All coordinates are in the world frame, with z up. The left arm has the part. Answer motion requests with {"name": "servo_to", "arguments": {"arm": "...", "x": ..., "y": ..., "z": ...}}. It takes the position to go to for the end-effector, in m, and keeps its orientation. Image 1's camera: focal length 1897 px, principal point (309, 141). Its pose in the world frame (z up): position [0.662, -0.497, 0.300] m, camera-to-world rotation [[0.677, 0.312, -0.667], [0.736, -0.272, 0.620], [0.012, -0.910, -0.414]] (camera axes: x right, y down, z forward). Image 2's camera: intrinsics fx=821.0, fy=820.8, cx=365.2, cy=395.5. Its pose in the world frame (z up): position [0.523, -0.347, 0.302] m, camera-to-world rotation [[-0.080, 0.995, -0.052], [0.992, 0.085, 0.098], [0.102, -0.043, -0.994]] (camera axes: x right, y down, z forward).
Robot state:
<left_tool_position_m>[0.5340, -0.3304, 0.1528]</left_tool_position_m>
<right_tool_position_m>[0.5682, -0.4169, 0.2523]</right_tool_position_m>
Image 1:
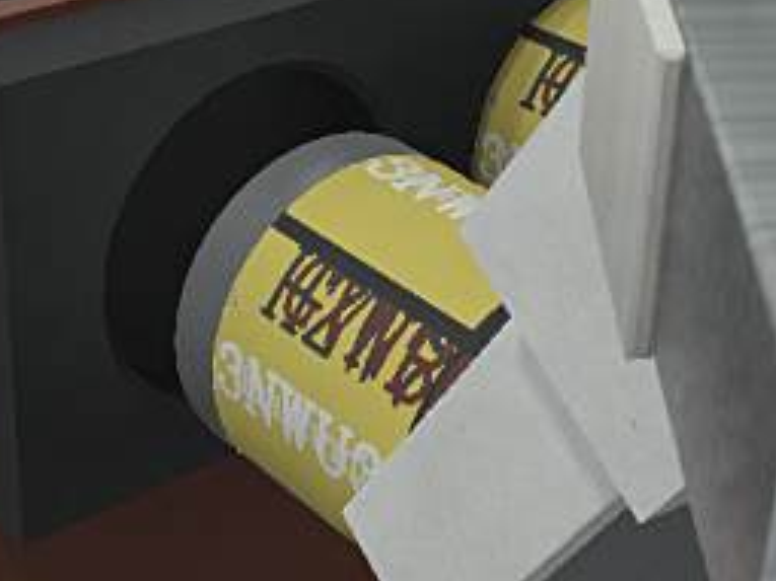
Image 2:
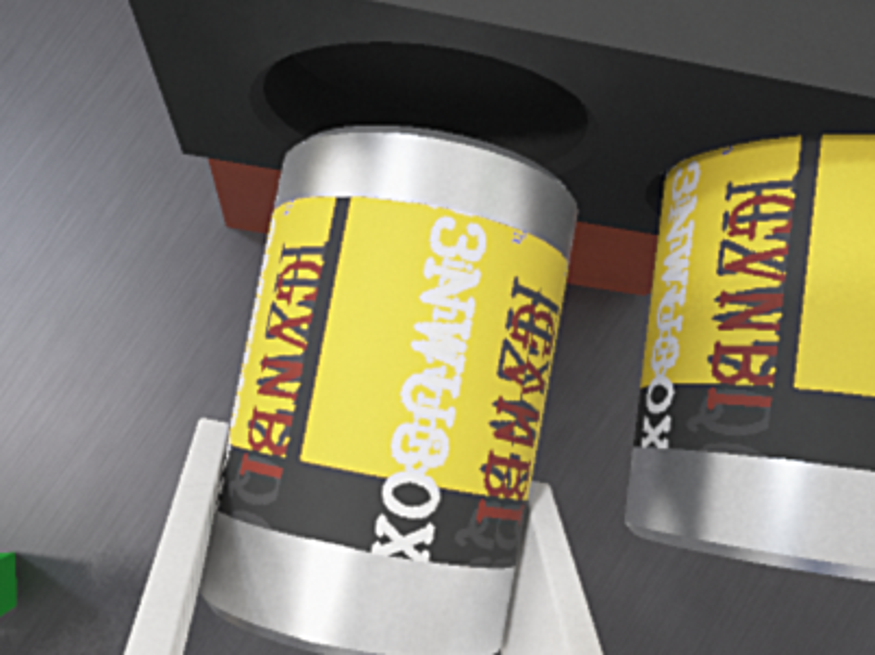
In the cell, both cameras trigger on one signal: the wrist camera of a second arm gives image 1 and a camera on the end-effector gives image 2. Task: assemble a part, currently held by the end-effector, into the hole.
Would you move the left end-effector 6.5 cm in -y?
{"name": "servo_to", "arguments": {"arm": "left", "x": 0.5340, "y": -0.3954, "z": 0.1528}}
